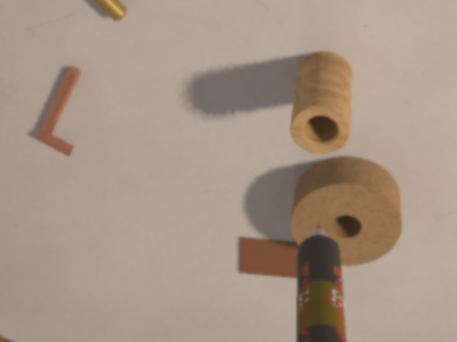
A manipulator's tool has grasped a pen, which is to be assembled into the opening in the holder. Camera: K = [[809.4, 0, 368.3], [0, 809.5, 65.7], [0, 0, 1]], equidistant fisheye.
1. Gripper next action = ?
Swing the pen's back end 2 degrees to the left and 12 degrees away from the viewer, pivoting on its leading end. Move the pen 1.2 mm to the left and 15.7 mm away from the viewer. Then push it straight in.
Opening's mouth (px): (320, 130)
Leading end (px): (318, 226)
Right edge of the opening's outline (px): (337, 131)
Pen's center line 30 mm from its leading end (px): (320, 302)
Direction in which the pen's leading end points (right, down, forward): [-0.07, -0.33, 0.94]
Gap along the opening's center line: 60.3 mm
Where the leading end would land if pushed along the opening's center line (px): (327, 86)
